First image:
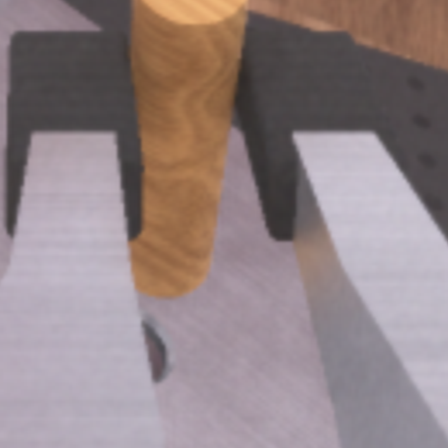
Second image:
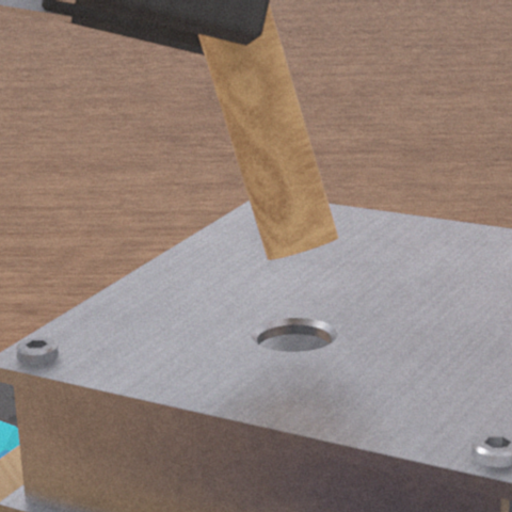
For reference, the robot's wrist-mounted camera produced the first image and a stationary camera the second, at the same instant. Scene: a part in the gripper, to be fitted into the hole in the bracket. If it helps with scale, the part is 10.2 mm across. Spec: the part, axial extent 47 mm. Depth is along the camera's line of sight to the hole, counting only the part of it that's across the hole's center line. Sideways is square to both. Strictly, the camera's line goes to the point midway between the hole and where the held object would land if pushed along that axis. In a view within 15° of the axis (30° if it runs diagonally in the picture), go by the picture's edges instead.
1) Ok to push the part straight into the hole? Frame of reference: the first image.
Not yet. Swing the part's top 11 degrees to the right and 19 degrees away from the viewer, pivoting on its bottom. Shift the part 1.2 mm toward the viewer. Then push it straight in.
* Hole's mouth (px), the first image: (124, 342)
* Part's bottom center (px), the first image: (163, 256)
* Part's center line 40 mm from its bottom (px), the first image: (187, 27)
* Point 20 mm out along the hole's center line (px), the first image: (187, 219)
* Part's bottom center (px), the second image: (303, 248)
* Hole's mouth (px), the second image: (294, 334)
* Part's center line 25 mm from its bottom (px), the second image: (249, 71)
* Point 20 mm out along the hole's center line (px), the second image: (292, 198)
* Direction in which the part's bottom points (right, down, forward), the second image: [0.30, 0.94, 0.15]
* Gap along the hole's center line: 12.7 mm
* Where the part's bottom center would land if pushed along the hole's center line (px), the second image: (303, 333)
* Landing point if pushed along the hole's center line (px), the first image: (124, 333)
